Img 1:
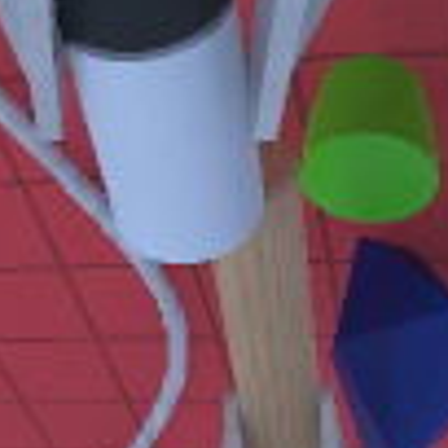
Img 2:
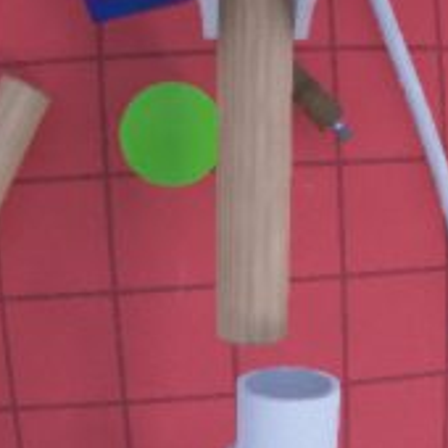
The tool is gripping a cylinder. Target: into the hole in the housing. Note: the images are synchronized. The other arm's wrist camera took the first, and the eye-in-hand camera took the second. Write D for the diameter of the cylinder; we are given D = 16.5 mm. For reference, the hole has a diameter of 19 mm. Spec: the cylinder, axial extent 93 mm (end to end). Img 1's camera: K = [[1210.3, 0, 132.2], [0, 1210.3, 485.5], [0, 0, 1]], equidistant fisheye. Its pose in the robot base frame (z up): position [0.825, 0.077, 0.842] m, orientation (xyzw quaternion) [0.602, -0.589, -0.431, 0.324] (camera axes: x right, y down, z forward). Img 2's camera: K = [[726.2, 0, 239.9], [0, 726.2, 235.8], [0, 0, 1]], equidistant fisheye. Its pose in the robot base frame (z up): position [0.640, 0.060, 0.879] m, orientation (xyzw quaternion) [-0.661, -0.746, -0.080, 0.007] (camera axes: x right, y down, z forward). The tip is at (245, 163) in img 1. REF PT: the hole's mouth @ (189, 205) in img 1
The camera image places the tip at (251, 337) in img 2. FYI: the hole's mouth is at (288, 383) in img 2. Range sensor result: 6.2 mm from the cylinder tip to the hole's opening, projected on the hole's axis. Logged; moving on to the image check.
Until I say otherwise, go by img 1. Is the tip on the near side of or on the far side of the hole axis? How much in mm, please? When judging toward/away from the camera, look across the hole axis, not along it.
far side, 12.6 mm

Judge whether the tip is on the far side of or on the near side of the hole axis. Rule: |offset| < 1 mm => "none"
far side

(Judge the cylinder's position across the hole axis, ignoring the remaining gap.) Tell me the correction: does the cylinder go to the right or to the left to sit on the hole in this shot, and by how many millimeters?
To the left, 9.6 millimeters

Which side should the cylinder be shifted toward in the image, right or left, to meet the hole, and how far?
Left, 9.6 mm

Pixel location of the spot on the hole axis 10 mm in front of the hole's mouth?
(198, 247)

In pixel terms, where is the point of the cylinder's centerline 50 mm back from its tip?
(271, 342)

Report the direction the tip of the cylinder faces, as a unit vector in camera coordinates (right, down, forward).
[-0.18, -0.47, -0.86]

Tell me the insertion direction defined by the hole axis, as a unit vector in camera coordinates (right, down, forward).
[-0.18, -0.47, -0.86]

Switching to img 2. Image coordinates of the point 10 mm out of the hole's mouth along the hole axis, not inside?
(290, 339)

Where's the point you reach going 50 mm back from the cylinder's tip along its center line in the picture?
(254, 119)

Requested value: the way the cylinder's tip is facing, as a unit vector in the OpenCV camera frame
[-0.01, 0.99, 0.15]

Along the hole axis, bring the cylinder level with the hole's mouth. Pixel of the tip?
(250, 363)

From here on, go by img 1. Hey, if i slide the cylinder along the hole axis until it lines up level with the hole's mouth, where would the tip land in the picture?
(241, 135)
